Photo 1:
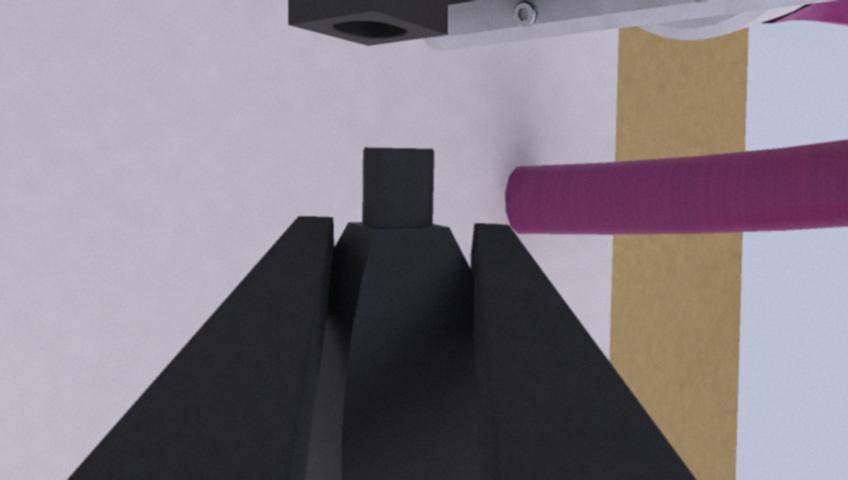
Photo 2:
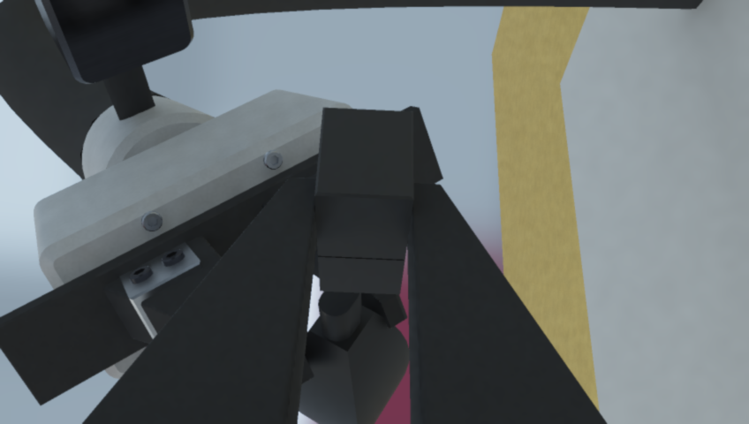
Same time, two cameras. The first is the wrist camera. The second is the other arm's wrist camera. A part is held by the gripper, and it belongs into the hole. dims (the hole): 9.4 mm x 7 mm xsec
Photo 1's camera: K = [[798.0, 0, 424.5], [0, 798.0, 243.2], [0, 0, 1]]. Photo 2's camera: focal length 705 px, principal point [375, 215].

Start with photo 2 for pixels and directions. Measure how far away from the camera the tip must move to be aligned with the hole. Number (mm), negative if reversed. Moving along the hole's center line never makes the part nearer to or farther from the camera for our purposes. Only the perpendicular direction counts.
0.6
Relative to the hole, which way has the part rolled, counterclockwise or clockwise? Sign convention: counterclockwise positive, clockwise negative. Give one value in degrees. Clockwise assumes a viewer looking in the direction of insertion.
29.9
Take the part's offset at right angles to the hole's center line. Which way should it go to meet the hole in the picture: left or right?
Right
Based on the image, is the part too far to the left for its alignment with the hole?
Yes
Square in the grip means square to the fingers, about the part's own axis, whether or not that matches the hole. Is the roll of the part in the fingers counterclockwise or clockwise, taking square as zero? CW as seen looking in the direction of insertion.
Clockwise
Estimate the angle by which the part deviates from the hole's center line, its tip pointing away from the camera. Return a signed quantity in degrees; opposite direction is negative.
2.5
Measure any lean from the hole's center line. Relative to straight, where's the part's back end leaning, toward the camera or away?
It's leaning toward the camera.
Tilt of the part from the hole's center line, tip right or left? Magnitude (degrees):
3.1° left
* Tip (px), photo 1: [399, 147]
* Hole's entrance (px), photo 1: [370, 30]
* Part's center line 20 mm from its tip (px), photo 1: [396, 322]
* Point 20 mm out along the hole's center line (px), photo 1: [371, 207]
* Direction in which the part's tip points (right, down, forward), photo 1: [0.02, -0.99, -0.12]
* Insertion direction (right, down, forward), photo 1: [0.00, -1.00, -0.05]
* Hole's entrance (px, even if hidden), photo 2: [361, 251]
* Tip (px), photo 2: [339, 296]
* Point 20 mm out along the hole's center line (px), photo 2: [359, 311]
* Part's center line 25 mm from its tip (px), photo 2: [346, 361]
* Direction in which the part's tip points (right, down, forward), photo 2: [-0.01, -0.60, -0.80]
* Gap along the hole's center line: 13.3 mm
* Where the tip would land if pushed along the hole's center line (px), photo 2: [339, 254]
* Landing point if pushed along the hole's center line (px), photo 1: [398, 27]
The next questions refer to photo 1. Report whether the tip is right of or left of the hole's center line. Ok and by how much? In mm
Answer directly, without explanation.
3.2 mm right
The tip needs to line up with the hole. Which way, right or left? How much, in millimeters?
3.2 mm left
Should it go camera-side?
No.
